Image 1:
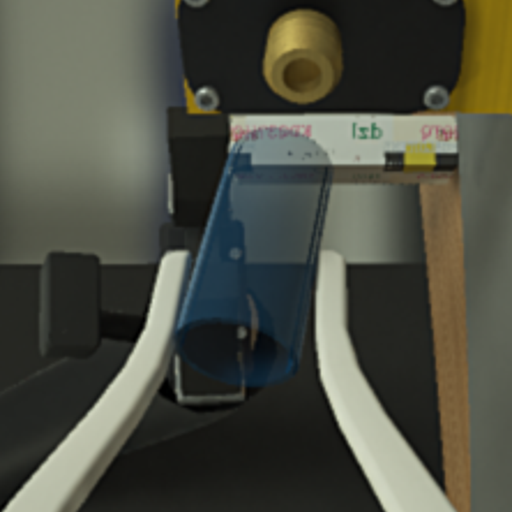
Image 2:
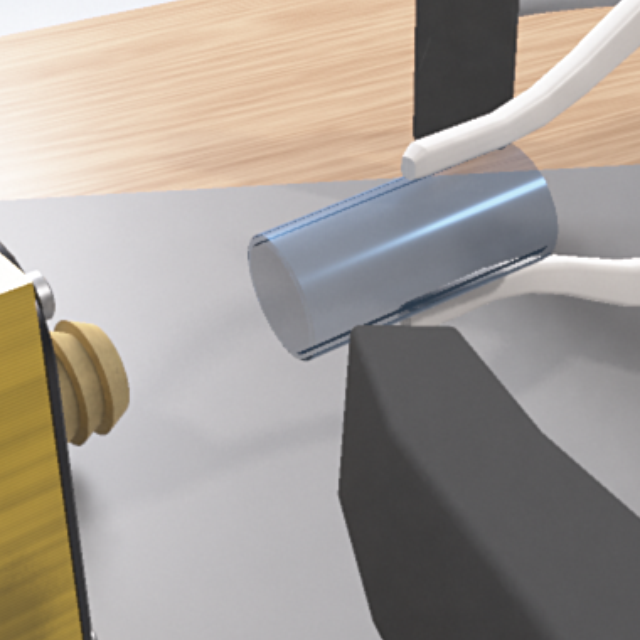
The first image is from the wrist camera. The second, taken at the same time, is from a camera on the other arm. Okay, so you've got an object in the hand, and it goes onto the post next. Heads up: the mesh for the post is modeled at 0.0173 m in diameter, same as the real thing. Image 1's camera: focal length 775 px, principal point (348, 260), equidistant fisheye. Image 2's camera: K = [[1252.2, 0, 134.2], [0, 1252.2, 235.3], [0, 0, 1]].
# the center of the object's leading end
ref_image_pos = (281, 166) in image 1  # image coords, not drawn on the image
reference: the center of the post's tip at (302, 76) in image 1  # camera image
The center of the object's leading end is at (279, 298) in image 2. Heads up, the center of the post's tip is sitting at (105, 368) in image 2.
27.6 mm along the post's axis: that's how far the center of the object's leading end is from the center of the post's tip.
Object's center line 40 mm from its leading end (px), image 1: (238, 344)
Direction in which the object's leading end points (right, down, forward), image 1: [0.12, -0.78, 0.62]

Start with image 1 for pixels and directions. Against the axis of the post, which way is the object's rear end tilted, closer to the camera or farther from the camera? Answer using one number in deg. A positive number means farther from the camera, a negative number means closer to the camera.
10.3
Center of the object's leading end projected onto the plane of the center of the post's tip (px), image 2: (119, 364)
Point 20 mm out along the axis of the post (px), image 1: (298, 124)

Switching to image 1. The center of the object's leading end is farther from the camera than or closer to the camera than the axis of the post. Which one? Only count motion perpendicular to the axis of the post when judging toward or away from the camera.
Farther

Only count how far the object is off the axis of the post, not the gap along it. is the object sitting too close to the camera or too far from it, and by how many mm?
too far from the camera, 5 mm
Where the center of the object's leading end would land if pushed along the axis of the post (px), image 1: (288, 94)

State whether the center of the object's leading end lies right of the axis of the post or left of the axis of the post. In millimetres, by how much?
Left, 3 mm

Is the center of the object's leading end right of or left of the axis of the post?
Left
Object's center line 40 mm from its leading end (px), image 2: (505, 205)

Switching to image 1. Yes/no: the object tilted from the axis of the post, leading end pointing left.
No

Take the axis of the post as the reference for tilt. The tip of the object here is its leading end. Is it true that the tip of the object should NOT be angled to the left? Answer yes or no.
no

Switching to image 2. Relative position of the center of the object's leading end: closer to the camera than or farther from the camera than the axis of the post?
Closer
